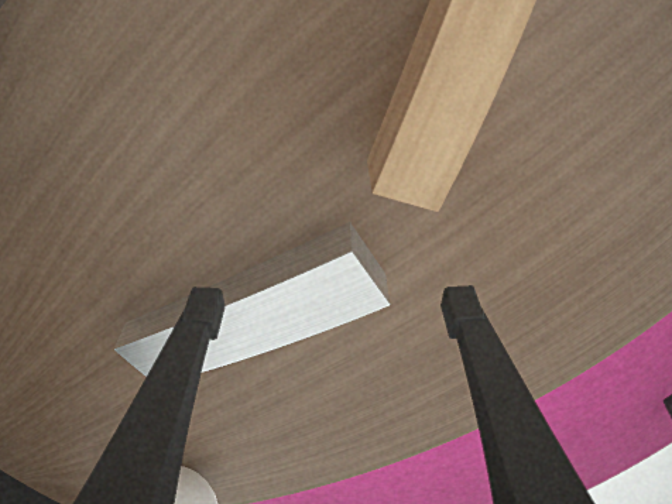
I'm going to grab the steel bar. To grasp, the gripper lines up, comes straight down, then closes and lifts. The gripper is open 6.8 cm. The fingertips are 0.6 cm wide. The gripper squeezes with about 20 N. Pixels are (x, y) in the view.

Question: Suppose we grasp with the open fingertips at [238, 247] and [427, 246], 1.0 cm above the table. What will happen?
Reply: It slips out as the fingers close.
